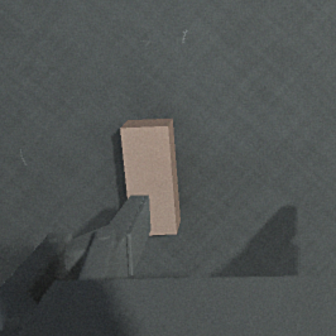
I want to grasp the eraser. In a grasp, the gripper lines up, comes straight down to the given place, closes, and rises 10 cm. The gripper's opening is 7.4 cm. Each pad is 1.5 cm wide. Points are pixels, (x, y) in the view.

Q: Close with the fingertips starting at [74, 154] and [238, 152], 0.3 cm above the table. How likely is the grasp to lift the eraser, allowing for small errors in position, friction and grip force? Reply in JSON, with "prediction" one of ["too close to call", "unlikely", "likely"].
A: {"prediction": "likely"}
